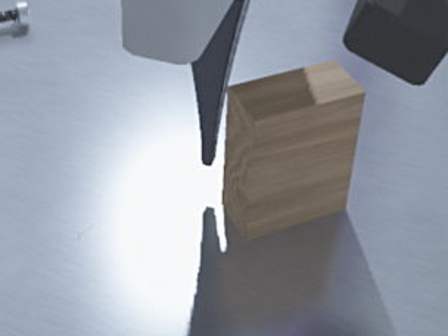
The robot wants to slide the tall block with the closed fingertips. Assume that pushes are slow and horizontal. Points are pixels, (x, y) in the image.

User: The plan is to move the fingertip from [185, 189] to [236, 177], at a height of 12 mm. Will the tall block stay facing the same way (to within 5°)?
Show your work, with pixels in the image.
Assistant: In the image, it goes mostly right.
The center of mass is at [289, 150]. Projected to the push's height, it's at [285, 187].
The push's line passes above the center of mass.
Pushing right, above the center of mass, turns it clockwise.
Answer: No
